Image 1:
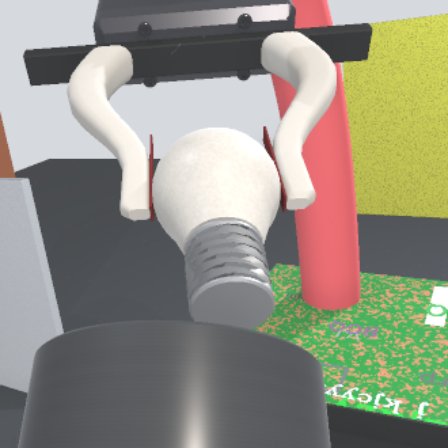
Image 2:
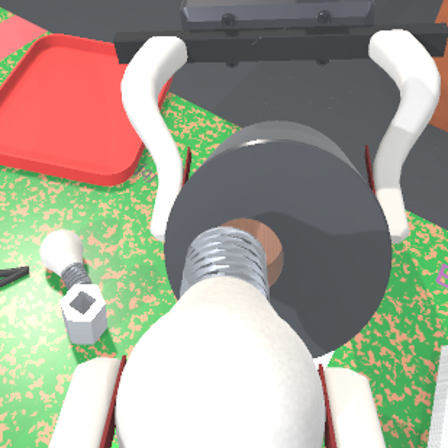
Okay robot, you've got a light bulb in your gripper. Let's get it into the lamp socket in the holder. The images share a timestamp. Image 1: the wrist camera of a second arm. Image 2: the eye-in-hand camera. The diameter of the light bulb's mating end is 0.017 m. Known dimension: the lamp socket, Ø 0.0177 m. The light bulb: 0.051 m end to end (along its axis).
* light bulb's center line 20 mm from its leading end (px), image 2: (223, 328)
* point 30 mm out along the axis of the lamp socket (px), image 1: (215, 232)
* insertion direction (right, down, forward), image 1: [-0.05, 0.85, -0.53]
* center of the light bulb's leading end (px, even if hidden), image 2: (225, 259)
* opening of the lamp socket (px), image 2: (244, 257)
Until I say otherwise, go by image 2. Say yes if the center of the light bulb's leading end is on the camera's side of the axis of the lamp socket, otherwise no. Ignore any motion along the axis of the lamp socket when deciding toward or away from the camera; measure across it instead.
yes
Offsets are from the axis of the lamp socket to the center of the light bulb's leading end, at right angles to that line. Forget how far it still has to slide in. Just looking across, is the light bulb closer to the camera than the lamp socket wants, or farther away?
closer
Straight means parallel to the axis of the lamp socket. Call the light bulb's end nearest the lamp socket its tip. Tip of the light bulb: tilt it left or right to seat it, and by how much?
Right by 8°
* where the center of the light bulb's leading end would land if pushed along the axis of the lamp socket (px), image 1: (233, 369)
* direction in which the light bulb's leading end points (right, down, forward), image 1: [0.02, 0.65, -0.76]
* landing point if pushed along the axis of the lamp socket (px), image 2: (231, 243)
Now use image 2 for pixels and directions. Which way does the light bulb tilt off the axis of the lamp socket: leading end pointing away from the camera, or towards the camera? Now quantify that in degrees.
16 degrees towards
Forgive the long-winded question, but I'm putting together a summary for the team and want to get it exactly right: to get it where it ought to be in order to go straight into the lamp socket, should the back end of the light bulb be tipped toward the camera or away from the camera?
Toward
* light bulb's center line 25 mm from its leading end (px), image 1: (219, 222)
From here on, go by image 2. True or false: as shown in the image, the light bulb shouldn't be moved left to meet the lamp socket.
True
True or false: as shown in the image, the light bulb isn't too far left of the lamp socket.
False
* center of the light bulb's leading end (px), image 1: (232, 309)
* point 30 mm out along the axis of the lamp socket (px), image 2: (232, 310)
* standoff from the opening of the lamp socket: 12 mm
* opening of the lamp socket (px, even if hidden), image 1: (215, 373)
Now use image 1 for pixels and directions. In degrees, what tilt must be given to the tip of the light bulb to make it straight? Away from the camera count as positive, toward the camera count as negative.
+17°
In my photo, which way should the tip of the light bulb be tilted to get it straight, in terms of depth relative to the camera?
Away from the camera
